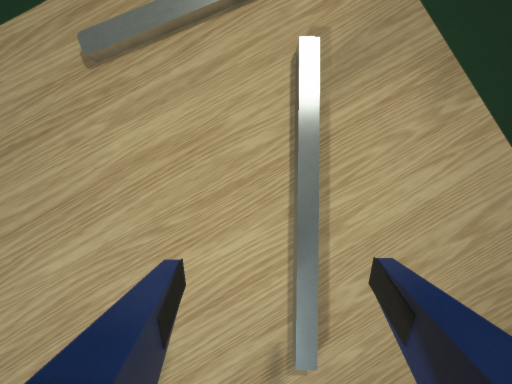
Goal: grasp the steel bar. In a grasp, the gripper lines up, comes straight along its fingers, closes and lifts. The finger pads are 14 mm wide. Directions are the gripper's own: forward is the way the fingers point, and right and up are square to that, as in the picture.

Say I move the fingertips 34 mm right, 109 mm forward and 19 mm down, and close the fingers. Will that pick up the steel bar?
Yes.

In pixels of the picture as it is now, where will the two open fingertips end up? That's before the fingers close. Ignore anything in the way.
(258, 203) and (354, 203)

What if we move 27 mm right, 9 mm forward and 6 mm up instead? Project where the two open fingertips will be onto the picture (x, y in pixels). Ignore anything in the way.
(248, 247) and (424, 246)

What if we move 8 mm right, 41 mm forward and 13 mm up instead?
(213, 203) and (357, 202)
